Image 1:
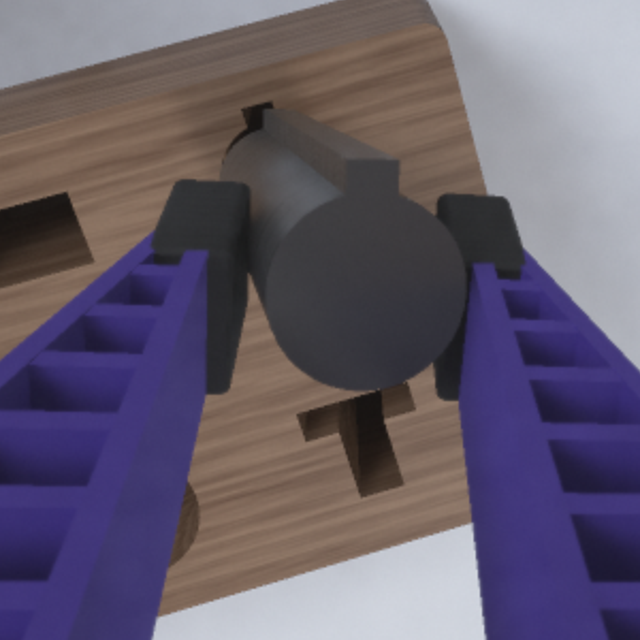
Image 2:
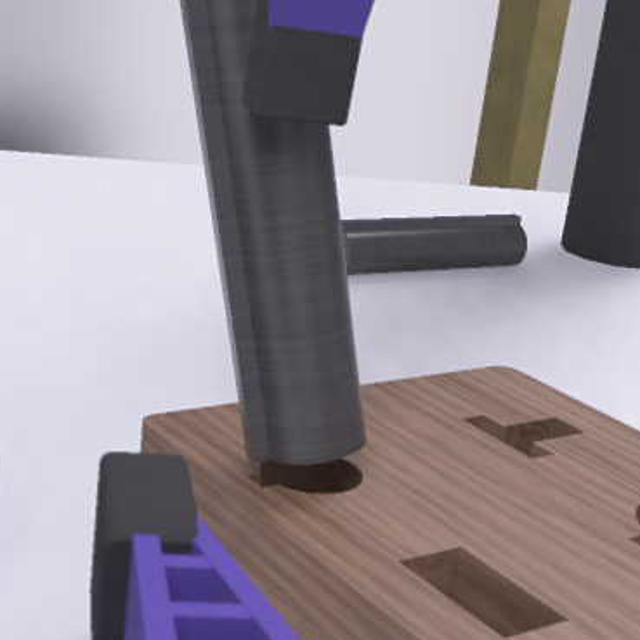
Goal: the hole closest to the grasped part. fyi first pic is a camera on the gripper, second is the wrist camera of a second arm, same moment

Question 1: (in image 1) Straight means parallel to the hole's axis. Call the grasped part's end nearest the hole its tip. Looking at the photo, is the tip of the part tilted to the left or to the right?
To the left.
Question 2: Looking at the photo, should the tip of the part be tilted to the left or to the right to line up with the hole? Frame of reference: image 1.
To the right.
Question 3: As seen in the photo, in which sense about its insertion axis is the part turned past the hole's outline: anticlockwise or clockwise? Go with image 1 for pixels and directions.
clockwise
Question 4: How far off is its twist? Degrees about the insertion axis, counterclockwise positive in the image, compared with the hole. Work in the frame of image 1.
-19
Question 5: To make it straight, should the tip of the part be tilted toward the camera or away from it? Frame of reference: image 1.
The tip should be tilted 13° toward the camera.
